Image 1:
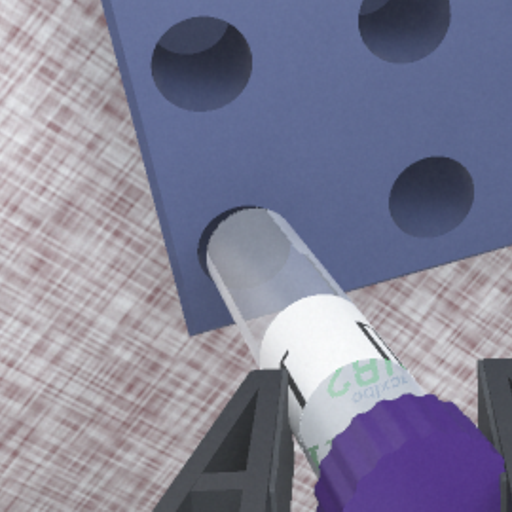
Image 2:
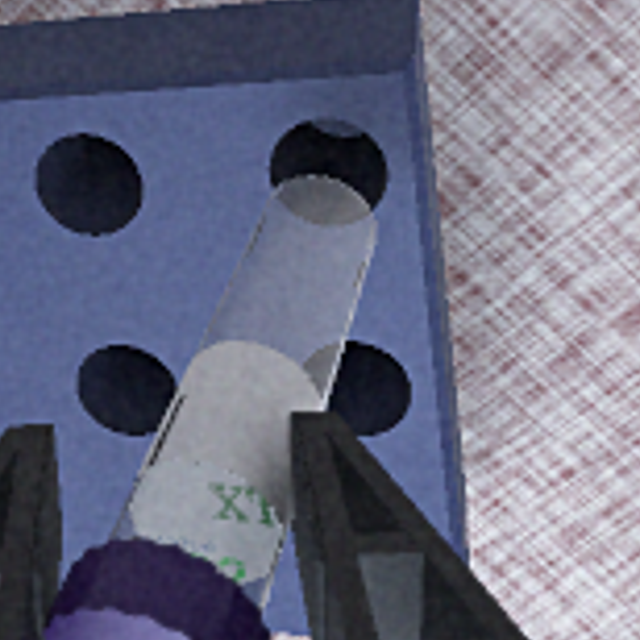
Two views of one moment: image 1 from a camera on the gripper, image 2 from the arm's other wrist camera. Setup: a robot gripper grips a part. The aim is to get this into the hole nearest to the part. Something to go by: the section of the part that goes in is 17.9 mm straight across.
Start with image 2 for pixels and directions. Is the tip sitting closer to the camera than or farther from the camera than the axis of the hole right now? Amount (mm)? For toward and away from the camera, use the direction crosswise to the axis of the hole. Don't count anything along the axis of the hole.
Farther, 4 mm
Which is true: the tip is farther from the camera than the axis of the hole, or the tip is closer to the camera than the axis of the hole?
Farther
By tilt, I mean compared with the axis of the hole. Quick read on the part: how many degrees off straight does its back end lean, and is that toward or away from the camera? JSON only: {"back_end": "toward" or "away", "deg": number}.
{"back_end": "away", "deg": 6.9}
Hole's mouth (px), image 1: (244, 248)
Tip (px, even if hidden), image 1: (250, 250)
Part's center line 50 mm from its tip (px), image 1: (332, 373)
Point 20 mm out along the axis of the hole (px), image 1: (258, 299)
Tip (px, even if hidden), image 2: (320, 221)
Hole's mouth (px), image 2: (327, 173)
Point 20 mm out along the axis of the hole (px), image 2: (316, 230)
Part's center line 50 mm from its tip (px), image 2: (235, 443)
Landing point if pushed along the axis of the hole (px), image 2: (325, 197)
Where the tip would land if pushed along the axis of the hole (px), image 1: (244, 229)
